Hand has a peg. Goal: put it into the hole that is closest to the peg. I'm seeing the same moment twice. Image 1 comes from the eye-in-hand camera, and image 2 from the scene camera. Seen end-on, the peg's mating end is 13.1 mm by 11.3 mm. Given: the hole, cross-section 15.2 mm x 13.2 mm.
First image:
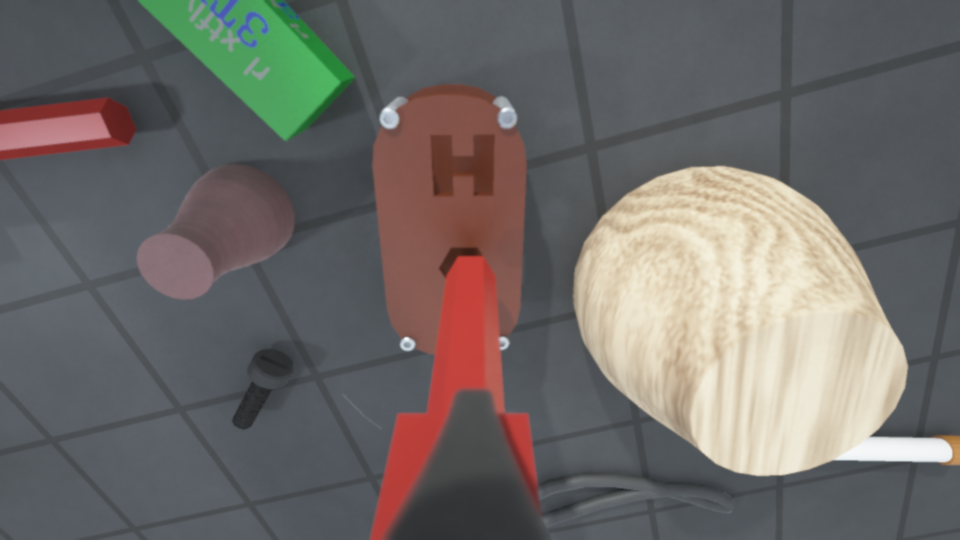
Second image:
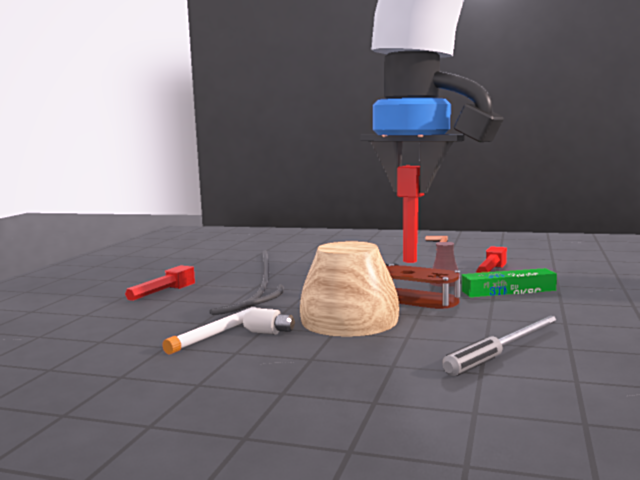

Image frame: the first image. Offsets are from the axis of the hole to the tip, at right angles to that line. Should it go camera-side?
No.
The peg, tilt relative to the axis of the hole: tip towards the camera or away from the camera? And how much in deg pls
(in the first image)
away, 1°
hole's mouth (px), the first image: (464, 268)
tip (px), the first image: (471, 275)
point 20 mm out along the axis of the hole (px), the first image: (464, 303)
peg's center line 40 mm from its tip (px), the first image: (467, 368)
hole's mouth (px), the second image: (407, 272)
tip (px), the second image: (409, 261)
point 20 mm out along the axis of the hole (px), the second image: (407, 251)
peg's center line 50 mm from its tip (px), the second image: (410, 208)
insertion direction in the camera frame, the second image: [0.03, 0.98, 0.19]
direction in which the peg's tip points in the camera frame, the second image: [0.01, 0.98, 0.18]
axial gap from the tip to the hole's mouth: 1.10 cm
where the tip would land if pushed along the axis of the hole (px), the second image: (410, 273)
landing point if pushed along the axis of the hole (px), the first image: (470, 258)
